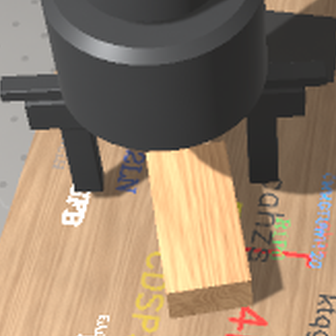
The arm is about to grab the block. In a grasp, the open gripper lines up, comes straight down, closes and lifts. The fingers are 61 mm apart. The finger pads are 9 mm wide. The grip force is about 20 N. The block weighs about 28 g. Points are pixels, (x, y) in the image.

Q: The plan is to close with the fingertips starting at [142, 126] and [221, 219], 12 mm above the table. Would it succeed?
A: No
